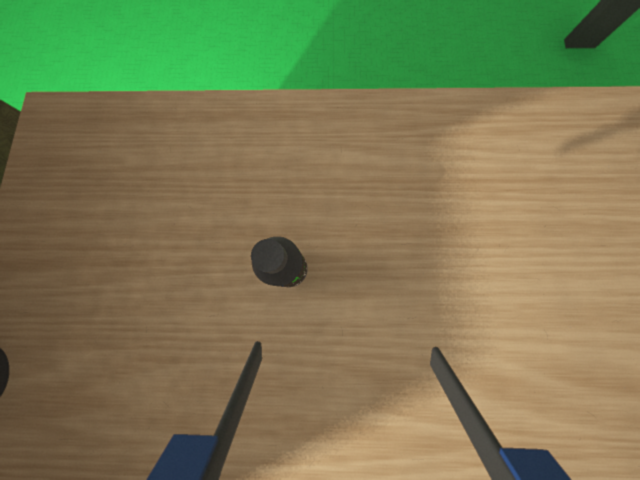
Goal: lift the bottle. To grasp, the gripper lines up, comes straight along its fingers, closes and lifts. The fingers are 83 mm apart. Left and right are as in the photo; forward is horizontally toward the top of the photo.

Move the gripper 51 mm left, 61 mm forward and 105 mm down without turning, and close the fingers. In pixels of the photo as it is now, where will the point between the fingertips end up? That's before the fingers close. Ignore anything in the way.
[282, 257]

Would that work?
Yes

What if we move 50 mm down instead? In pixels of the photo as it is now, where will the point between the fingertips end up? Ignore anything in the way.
[340, 336]

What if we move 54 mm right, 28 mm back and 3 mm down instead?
[458, 412]

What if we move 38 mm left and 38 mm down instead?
[281, 339]

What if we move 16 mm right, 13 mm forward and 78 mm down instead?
[357, 313]

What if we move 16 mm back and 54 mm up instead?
[360, 458]

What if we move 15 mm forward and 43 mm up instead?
[353, 337]

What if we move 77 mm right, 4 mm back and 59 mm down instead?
[448, 340]

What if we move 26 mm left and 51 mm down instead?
[302, 335]
